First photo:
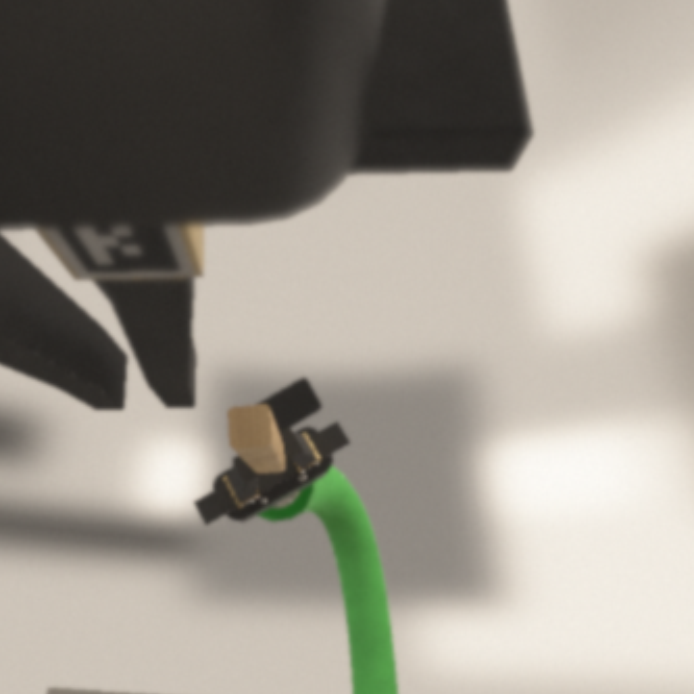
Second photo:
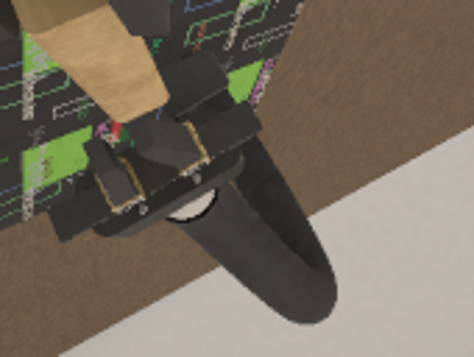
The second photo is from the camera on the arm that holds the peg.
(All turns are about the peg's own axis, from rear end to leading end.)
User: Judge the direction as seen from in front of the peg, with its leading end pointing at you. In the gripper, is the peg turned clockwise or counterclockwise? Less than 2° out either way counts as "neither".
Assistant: Clockwise
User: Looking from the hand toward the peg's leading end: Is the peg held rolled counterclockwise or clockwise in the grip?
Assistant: Counterclockwise
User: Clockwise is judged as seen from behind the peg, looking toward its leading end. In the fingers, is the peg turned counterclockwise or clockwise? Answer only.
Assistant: Counterclockwise
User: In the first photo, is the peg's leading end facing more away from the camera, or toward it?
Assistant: Toward
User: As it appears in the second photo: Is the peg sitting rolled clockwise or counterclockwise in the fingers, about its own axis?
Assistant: Counterclockwise
